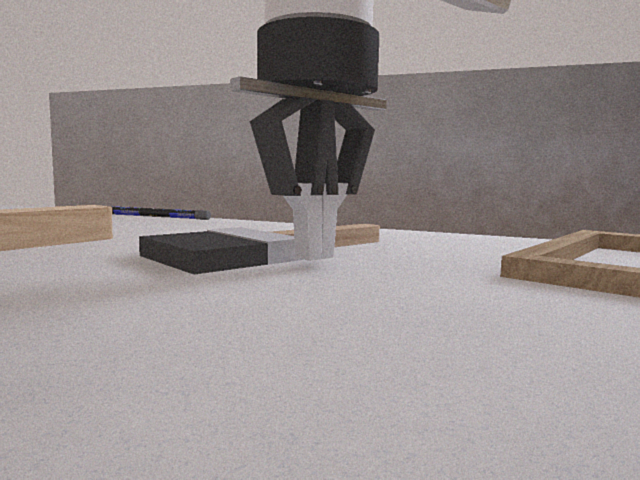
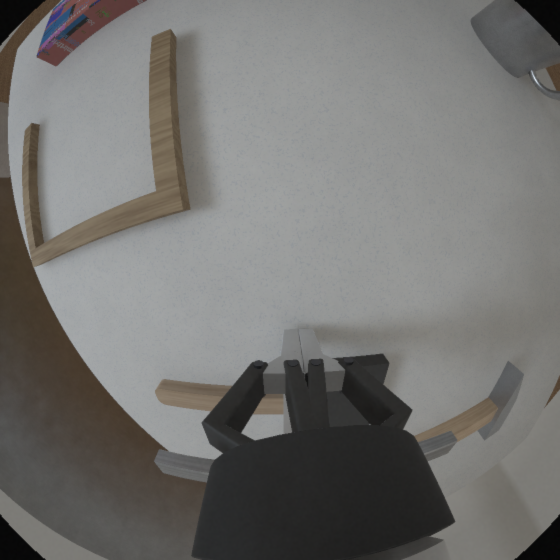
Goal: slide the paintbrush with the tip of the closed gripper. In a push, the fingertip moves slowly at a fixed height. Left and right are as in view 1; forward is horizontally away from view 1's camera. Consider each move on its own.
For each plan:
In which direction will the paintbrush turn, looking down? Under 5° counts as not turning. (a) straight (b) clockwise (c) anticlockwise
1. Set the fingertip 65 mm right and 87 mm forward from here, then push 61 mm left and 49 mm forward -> c
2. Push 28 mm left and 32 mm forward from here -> a
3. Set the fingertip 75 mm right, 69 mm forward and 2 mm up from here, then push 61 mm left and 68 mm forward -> c
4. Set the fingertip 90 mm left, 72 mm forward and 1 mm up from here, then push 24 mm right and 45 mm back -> c
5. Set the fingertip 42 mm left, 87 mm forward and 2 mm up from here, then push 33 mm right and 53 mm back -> b
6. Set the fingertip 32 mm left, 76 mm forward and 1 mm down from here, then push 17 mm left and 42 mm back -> c
